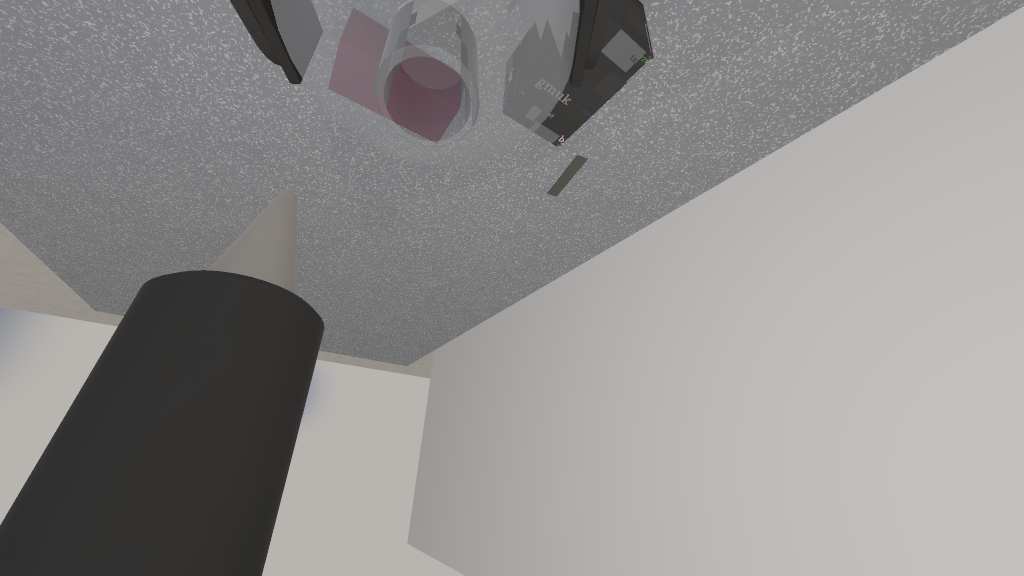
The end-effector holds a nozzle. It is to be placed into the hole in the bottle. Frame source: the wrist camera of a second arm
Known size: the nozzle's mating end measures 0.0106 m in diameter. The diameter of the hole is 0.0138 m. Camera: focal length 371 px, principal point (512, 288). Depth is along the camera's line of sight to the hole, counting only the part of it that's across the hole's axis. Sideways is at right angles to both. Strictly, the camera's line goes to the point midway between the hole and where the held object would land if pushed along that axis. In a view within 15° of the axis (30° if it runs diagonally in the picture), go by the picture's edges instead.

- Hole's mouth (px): (428, 102)
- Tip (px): (288, 195)
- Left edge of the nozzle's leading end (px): (280, 193)
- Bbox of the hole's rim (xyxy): [383, 56, 470, 141]
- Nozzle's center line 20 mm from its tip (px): (239, 320)
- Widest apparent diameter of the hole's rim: 92 px
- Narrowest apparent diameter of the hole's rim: 79 px
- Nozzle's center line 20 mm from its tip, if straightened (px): (239, 315)
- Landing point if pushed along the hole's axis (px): (315, 130)
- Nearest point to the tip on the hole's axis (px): (421, 165)
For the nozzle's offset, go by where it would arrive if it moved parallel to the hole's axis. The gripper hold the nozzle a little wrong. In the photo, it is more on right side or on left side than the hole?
Left side
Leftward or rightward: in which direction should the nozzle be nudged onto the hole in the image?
Rightward
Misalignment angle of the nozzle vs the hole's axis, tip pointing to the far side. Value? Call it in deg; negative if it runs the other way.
-3
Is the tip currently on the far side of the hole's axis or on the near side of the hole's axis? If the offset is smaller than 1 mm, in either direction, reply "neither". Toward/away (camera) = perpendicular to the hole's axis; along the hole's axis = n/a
Far side
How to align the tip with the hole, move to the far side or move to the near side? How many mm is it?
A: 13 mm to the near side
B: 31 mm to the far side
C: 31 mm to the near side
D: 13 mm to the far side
A
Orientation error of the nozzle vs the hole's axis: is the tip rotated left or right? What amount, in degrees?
0°
